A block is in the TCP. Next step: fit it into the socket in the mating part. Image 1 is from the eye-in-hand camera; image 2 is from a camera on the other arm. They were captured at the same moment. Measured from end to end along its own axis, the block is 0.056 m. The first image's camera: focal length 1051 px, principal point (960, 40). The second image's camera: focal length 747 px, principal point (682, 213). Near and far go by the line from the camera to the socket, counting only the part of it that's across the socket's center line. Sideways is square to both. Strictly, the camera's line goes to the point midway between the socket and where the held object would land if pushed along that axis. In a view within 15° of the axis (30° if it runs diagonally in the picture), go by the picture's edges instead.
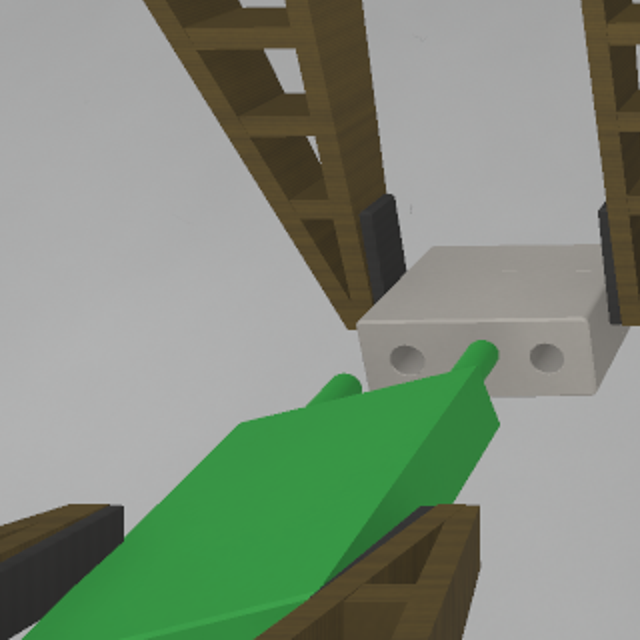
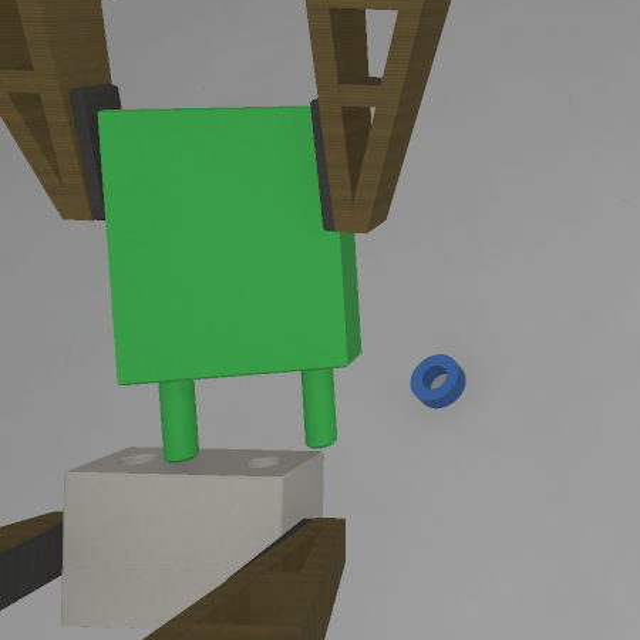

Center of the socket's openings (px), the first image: (476, 360)
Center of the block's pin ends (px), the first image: (416, 368)
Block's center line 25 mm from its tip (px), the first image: (331, 473)
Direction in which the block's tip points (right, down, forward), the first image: [-0.07, -0.24, 0.97]
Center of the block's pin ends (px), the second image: (252, 451)
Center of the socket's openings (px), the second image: (200, 460)
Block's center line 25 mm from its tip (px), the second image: (243, 301)
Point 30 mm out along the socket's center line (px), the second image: (204, 279)
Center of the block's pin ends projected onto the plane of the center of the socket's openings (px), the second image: (252, 461)
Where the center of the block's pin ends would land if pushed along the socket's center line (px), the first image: (421, 362)
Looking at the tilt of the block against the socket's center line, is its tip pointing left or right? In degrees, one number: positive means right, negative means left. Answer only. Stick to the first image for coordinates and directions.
0
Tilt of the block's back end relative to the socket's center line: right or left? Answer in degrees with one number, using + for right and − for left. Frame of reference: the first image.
0
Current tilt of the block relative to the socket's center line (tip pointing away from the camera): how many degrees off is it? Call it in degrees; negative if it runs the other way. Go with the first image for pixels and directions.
4
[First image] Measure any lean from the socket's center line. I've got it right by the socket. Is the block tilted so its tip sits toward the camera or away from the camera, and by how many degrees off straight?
Tip away from the camera, 4°
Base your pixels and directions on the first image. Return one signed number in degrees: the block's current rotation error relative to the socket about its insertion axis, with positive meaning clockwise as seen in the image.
-12
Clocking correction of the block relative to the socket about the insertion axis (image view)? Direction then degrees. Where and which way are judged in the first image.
CW 12 deg
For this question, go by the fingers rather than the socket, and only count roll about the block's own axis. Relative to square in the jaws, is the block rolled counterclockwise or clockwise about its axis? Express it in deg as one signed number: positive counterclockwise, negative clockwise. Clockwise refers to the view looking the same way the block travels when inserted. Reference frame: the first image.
12
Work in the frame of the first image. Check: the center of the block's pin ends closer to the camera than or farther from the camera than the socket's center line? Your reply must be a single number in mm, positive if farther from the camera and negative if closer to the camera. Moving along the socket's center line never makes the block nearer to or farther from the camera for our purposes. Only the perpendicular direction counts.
6
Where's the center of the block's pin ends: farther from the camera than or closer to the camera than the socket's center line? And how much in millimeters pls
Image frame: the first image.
6 mm farther
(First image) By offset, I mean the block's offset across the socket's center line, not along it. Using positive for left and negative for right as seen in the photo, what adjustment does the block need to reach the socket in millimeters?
-6 mm
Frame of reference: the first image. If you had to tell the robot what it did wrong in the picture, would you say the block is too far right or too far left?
I'd say it's too far left.
